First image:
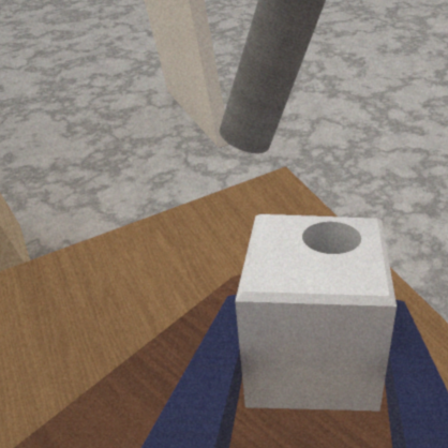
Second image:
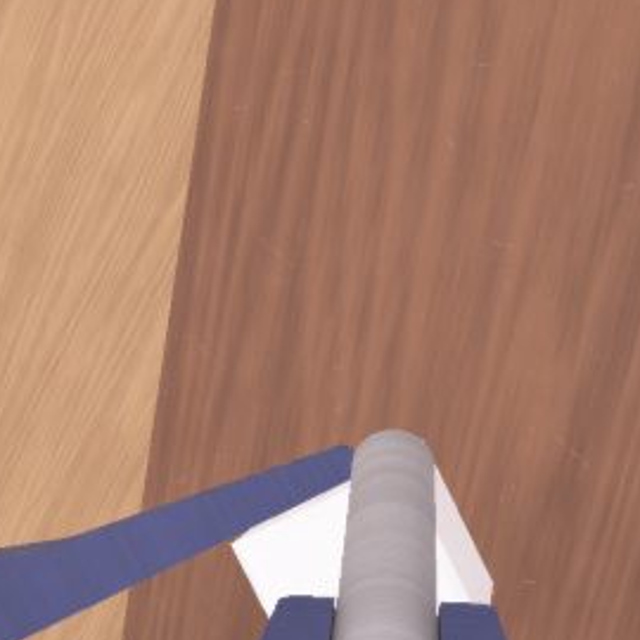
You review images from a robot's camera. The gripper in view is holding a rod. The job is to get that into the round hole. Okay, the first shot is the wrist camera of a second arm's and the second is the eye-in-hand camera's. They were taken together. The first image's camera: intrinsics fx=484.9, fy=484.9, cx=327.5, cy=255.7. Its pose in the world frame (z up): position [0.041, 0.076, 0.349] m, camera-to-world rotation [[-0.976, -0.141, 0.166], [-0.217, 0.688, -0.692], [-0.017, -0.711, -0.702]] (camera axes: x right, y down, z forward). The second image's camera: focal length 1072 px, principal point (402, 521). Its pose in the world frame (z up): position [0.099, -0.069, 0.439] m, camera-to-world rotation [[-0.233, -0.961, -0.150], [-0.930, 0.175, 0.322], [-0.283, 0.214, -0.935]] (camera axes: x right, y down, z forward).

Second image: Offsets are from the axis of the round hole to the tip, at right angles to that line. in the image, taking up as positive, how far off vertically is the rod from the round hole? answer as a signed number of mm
+25 mm

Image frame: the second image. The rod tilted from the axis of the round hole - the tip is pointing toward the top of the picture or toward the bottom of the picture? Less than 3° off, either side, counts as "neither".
Up

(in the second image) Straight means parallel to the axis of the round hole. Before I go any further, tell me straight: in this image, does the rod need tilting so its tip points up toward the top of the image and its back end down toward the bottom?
No

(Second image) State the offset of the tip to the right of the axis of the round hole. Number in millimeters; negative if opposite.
+2

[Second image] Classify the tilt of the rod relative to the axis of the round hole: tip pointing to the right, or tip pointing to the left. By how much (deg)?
Left, 5.5°

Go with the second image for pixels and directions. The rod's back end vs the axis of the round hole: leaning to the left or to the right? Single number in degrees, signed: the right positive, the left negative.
+5.5
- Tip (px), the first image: (244, 138)
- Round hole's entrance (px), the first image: (331, 237)
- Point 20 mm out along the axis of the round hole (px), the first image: (335, 158)
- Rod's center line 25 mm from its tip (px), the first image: (280, 34)
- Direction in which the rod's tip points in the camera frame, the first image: [-0.39, 0.71, 0.59]
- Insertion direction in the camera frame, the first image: [-0.04, 0.81, 0.58]
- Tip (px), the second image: (393, 467)
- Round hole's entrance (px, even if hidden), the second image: (394, 594)
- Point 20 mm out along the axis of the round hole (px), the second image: (378, 629)
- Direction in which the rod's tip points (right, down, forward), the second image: [0.01, -0.53, 0.85]
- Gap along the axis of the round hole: 19 mm
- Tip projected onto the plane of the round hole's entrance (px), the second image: (407, 450)
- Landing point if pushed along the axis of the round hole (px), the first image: (249, 206)
